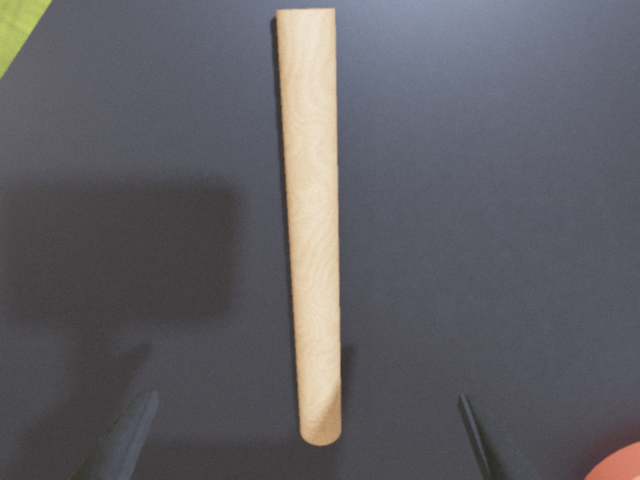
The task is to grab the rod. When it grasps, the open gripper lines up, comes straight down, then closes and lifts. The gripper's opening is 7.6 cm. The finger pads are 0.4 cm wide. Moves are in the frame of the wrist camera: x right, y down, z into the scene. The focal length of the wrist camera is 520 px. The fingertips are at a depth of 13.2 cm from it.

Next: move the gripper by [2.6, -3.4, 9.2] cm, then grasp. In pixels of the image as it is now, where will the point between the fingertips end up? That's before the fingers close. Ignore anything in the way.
[372, 253]

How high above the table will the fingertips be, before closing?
0.3 cm

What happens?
It's held firmly, and lifts cleanly.
